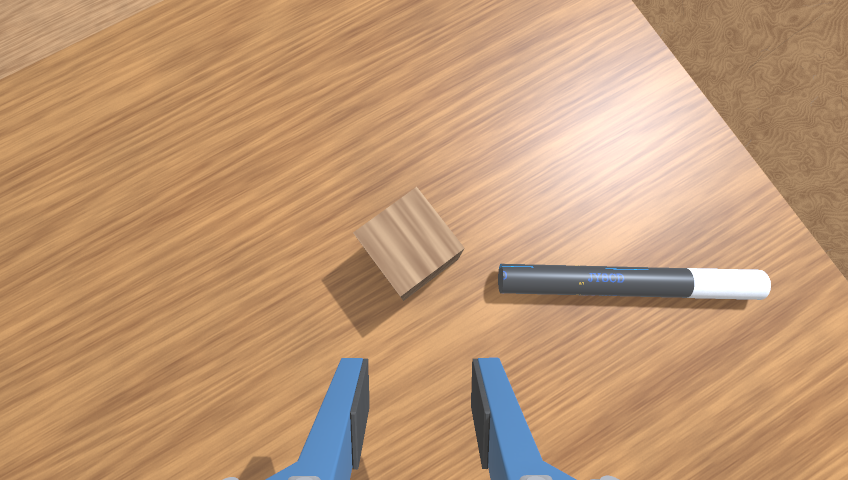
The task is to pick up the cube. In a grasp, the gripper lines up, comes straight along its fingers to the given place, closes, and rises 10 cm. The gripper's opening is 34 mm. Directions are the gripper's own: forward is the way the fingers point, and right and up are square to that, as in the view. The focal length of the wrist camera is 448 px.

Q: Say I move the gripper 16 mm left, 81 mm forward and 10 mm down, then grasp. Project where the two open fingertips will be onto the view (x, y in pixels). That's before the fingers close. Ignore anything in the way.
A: (356, 312) and (423, 312)

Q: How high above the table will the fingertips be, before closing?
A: 16 mm

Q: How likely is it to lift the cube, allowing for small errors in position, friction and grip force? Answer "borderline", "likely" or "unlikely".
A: unlikely

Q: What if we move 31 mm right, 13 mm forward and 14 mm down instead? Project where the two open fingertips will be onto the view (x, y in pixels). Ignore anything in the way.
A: (457, 397) and (549, 397)

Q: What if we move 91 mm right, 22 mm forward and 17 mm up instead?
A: (619, 309) and (710, 309)
